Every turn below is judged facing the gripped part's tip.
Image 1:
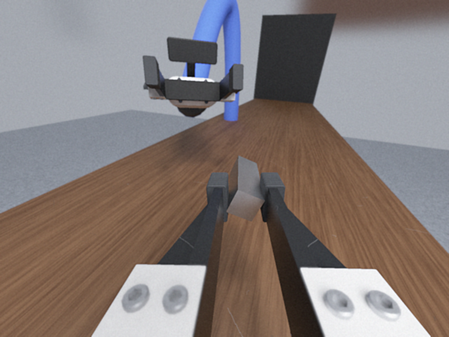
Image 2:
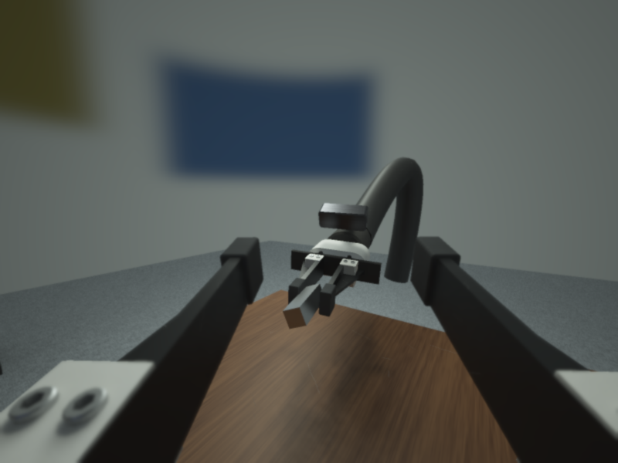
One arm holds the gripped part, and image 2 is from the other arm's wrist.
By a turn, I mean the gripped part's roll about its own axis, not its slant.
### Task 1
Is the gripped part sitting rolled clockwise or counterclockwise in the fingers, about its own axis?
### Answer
counterclockwise
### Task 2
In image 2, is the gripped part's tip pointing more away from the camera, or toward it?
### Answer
toward
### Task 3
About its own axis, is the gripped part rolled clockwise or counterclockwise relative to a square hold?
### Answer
counterclockwise
